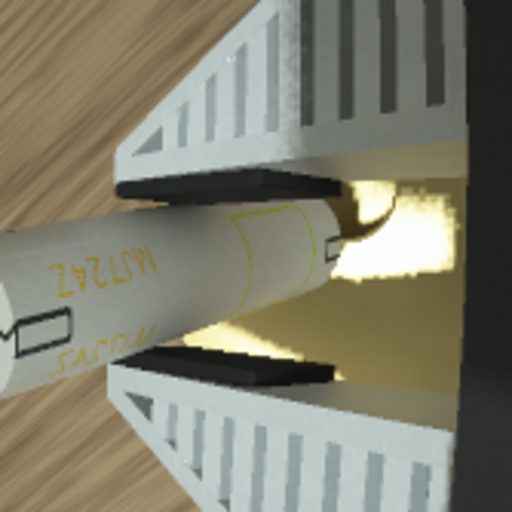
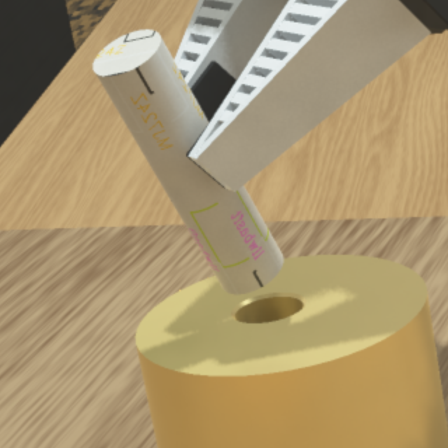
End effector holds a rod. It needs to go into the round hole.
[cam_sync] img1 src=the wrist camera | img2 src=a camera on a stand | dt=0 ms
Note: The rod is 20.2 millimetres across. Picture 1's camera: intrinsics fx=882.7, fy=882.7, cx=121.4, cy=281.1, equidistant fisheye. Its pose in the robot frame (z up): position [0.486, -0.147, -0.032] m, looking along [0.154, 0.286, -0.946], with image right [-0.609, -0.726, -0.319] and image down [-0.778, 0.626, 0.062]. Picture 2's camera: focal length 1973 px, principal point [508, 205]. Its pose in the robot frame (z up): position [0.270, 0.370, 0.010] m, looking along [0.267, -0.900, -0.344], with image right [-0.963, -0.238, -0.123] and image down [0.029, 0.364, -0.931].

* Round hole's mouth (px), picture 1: [343, 188]
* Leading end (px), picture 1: [293, 240]
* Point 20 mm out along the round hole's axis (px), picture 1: [335, 184]
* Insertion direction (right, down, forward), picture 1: [0.32, -0.06, 0.95]
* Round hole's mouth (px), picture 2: [268, 307]
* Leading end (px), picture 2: [252, 270]
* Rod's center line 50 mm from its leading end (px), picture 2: [178, 142]
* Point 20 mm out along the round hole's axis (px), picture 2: [257, 246]
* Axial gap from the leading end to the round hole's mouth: 18 mm
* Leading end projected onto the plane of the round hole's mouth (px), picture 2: [262, 325]
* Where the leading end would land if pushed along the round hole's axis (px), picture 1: [304, 238]

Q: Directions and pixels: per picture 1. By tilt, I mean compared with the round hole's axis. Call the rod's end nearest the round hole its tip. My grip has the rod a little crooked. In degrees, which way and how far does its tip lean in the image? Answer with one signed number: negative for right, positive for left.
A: -21°

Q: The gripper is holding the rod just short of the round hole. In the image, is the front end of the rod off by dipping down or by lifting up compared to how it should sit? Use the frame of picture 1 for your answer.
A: up

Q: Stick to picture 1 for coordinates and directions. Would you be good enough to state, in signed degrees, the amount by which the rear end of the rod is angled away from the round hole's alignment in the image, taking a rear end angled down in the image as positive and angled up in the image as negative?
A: +6°

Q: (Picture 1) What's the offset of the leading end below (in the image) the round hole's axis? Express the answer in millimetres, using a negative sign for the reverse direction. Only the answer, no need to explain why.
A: 10

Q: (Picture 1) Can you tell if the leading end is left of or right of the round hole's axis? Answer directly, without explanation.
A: Left

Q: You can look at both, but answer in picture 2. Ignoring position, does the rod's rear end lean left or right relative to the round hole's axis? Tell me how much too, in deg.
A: Left, 16°

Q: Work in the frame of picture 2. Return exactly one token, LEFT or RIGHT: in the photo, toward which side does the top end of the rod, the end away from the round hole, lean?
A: LEFT
